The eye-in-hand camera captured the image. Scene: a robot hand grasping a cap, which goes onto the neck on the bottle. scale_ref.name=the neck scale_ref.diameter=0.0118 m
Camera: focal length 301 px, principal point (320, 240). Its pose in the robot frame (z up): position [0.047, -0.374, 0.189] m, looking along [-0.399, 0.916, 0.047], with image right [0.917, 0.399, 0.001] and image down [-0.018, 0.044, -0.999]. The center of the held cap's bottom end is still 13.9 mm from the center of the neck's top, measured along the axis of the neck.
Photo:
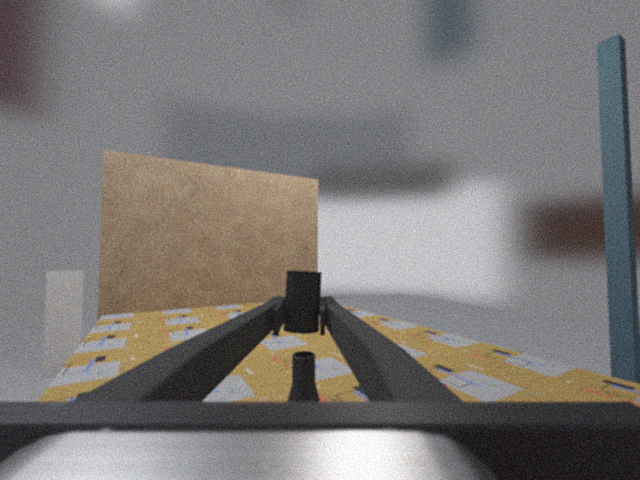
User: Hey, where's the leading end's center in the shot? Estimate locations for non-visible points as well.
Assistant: (301, 330)

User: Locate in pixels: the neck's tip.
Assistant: (303, 354)

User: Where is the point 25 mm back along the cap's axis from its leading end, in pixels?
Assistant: (303, 278)

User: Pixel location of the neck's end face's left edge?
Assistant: (292, 354)

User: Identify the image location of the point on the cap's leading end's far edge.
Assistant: (301, 327)

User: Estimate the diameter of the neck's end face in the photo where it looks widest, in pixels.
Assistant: 23 px

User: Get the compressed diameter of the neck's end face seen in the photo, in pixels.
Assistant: 8 px

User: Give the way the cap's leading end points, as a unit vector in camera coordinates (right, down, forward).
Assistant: [-0.05, 0.99, -0.12]

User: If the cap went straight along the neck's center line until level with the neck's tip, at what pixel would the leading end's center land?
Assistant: (301, 359)

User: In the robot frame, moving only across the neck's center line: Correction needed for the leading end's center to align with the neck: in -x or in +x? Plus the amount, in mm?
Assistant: -x, 2.4 mm

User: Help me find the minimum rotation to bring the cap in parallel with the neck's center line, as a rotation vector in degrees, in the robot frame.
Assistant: [5, -1, 0]

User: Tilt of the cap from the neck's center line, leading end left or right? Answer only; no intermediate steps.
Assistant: left

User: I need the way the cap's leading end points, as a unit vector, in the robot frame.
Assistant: [-0.01, -0.09, -1.00]

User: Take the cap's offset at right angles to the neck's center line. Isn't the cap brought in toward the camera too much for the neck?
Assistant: Yes

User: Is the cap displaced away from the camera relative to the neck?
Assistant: No

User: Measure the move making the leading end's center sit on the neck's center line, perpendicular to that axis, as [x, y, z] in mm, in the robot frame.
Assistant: [-2.4, 7.8, 0.0]
